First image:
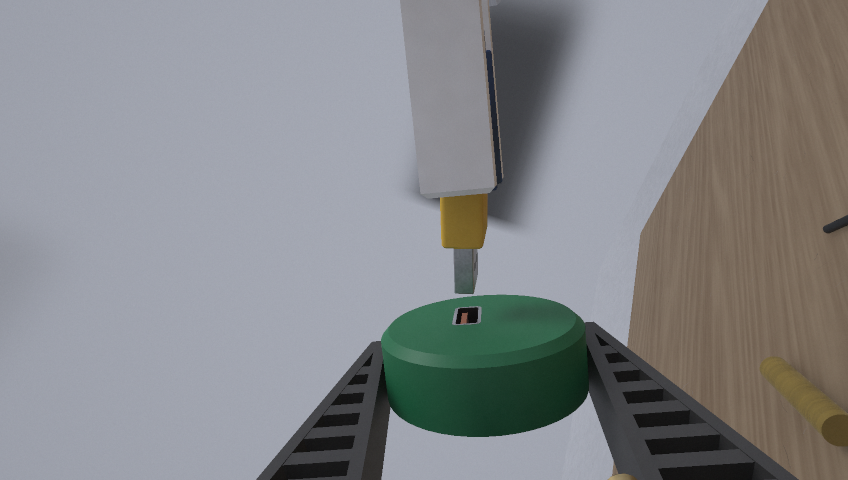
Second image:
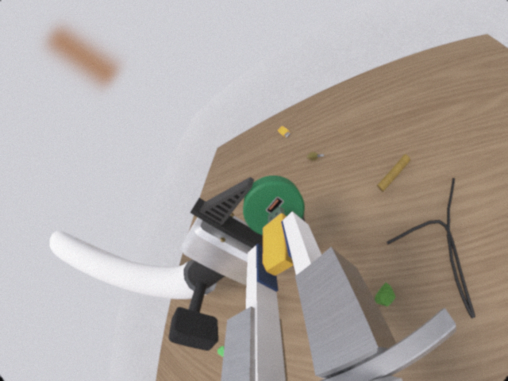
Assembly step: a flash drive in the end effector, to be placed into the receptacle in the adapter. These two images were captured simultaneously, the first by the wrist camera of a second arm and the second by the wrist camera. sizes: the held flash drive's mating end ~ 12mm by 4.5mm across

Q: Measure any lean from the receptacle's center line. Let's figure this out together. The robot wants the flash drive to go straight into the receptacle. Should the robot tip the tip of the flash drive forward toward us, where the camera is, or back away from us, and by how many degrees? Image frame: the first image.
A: Forward toward us, 10 degrees.
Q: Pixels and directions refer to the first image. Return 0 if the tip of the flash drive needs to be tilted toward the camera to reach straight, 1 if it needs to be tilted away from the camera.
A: 0
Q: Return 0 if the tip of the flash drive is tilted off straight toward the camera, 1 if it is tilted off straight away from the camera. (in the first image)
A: 1
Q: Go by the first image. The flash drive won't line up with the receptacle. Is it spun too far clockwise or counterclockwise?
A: It's spun 4° too far clockwise.
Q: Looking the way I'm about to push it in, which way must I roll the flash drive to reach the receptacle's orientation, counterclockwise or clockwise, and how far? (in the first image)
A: Counterclockwise, 4°.
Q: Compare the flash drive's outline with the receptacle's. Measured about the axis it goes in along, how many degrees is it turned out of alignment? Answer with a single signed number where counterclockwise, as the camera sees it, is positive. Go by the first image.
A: -4 degrees
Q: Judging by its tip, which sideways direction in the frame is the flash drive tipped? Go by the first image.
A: Left
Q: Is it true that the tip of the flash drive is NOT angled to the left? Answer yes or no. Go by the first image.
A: no
